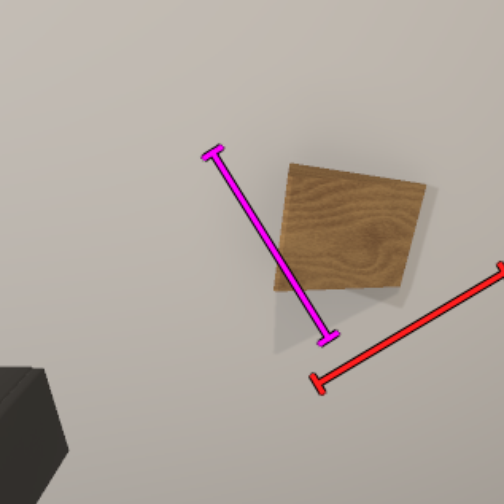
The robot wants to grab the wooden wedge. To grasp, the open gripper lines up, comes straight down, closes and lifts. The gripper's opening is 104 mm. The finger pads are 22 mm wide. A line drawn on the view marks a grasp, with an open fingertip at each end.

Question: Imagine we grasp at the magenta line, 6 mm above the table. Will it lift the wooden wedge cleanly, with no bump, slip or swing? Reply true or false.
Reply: false
